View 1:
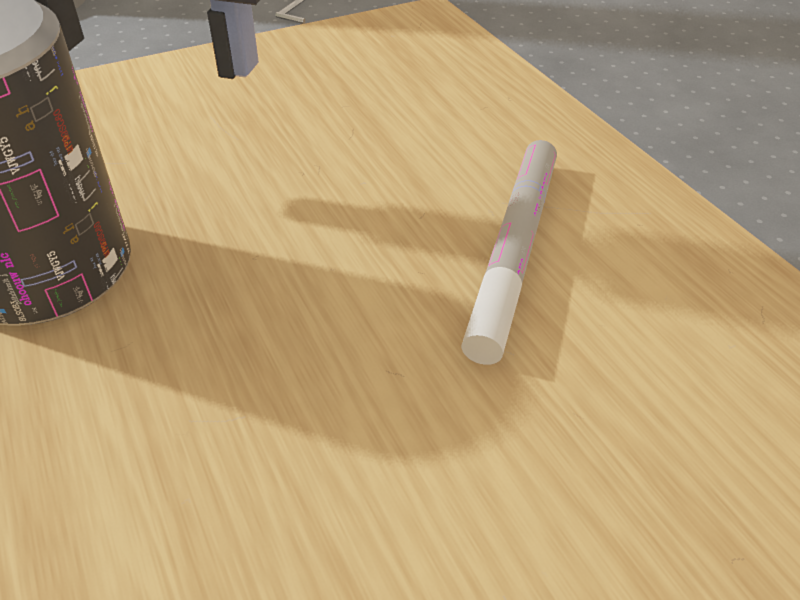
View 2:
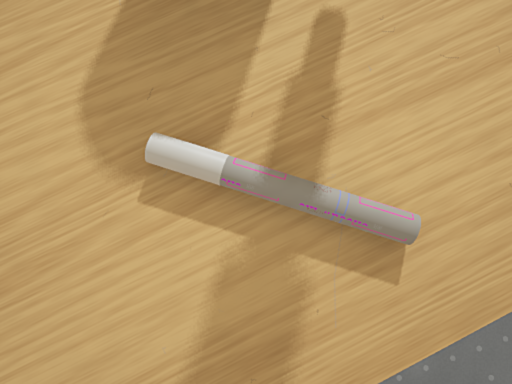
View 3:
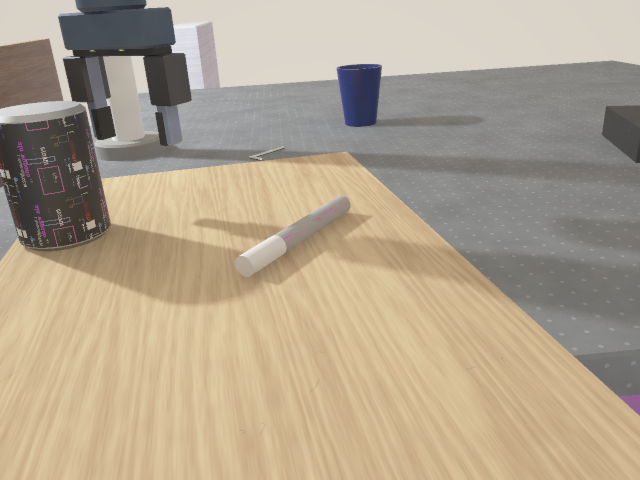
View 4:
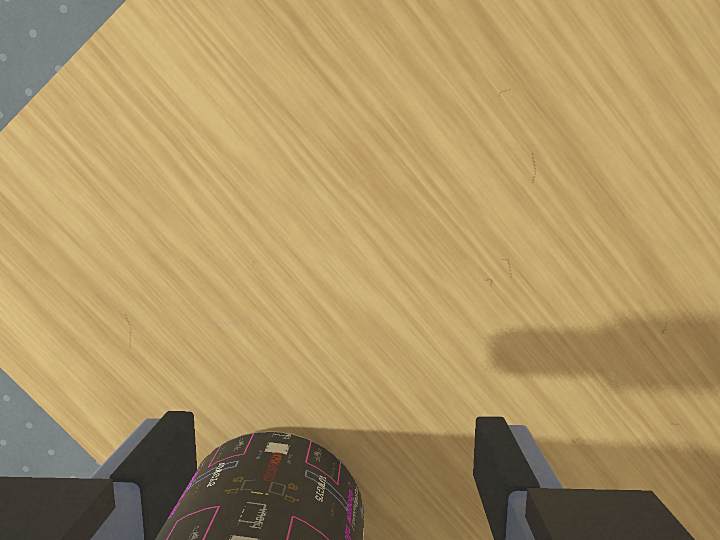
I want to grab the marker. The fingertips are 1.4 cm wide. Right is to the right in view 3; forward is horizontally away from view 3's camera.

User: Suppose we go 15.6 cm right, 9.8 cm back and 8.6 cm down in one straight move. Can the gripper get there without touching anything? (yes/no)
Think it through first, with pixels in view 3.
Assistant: Path of the gripper's tip: (137, 140) to (315, 266)
Height above the table: 7.0 cm to -1.6 cm
After 13.0 cm, a finger hits the marker at (290, 226).
Answer: no
